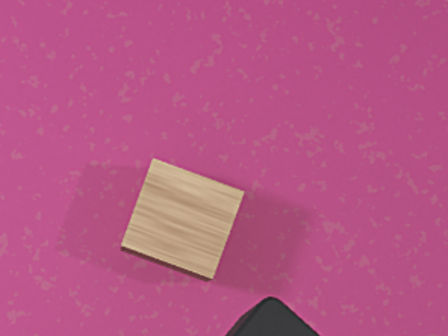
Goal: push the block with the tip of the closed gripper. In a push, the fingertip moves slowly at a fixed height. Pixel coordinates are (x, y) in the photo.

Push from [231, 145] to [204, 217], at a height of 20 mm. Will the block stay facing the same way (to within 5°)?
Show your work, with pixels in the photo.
In the photo, it goes mostly down.
The center of mass is at [180, 221].
The push's line passes right of the center of mass.
Pushing down, right of the center of mass, turns it clockwise.
Answer: No
